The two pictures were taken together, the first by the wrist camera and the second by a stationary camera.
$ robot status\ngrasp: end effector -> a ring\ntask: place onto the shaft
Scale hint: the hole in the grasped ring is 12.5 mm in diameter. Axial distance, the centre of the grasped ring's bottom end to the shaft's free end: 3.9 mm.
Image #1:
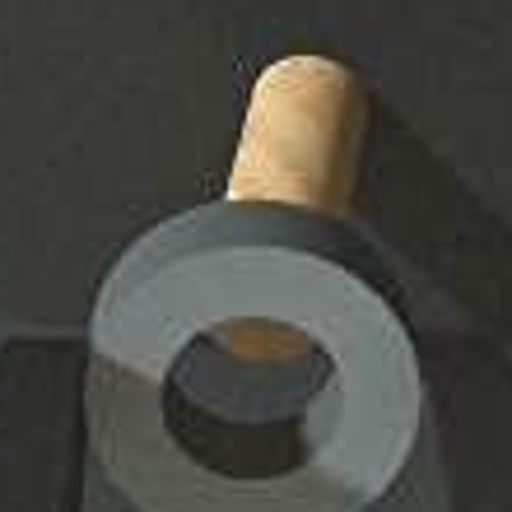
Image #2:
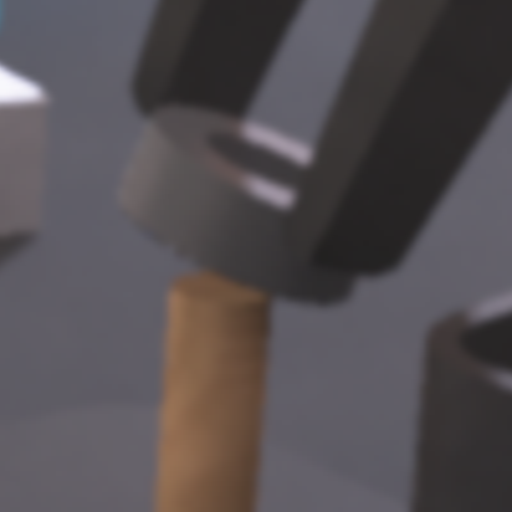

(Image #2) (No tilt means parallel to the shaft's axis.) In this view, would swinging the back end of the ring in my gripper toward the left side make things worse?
No
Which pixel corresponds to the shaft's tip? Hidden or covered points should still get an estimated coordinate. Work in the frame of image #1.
(260, 315)
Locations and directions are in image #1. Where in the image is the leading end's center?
(251, 344)
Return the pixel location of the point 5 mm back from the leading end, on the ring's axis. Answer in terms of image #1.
(252, 377)
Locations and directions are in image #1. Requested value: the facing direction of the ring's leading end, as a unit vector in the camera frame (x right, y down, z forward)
[0.00, -0.34, 0.94]
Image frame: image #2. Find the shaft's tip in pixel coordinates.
(222, 287)
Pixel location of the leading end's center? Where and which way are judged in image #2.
(233, 245)
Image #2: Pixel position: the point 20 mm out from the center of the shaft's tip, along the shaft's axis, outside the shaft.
(237, 72)
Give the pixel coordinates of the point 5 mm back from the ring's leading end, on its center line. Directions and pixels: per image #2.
(256, 196)
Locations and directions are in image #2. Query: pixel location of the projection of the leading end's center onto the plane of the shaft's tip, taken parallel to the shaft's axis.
(230, 287)
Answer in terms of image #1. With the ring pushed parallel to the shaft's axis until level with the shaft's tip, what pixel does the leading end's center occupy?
(260, 306)
